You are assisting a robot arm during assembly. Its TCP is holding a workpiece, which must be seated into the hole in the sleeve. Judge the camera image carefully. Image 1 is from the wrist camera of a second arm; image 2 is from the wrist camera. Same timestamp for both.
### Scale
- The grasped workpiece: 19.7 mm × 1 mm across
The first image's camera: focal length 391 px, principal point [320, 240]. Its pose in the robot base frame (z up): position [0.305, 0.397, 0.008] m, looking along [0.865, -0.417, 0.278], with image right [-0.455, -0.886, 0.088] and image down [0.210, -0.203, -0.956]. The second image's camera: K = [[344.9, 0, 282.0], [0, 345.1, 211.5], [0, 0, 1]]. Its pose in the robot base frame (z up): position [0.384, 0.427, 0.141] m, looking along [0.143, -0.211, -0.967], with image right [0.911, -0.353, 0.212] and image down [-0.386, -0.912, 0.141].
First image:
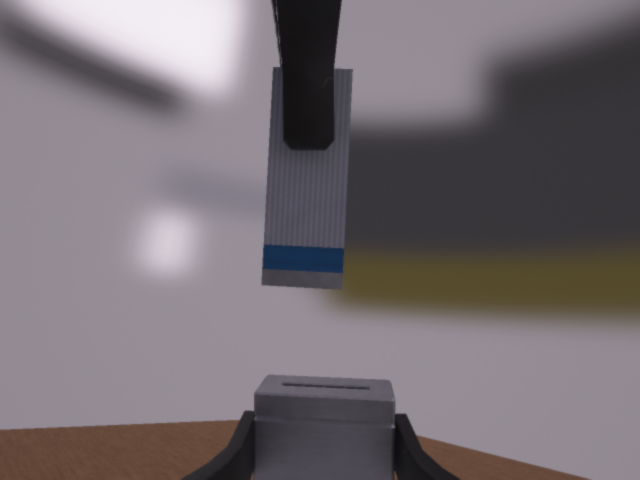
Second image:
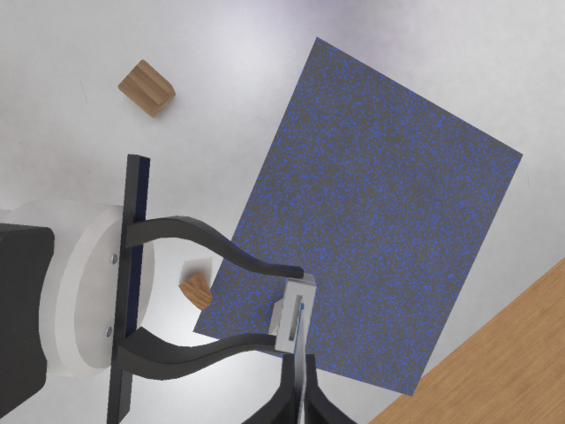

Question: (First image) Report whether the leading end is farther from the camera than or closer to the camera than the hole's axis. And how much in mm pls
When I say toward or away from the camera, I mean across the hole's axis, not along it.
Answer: Farther, 1 mm

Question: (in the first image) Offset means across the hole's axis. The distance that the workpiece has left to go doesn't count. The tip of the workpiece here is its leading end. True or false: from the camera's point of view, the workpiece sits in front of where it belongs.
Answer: False

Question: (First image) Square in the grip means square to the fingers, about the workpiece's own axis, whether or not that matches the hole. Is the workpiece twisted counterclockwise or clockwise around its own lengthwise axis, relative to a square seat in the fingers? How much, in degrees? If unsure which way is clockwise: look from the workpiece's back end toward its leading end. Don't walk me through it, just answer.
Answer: Clockwise, 9°

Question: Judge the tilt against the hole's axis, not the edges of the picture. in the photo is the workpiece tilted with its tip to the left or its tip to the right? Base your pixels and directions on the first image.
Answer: left

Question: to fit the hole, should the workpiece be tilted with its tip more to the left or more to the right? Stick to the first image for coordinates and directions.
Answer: right

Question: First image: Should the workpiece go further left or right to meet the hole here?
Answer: right

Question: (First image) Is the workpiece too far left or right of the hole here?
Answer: left

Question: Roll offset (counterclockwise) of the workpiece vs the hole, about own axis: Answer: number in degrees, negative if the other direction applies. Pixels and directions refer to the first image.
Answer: 2
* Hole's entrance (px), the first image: [325, 385]
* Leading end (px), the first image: [301, 287]
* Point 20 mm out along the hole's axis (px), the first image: [326, 302]
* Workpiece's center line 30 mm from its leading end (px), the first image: [307, 164]
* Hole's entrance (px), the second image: [295, 318]
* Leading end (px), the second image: [298, 324]
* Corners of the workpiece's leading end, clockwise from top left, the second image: [301, 299], [303, 299], [296, 349], [293, 349]
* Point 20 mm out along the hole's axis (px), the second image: [295, 336]
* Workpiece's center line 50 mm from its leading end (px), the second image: [298, 412]
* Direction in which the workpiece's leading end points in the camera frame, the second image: [0.05, -0.08, 1.00]
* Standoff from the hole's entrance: 23 mm
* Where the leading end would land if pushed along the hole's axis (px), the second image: [298, 305]
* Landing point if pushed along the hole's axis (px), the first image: [300, 384]
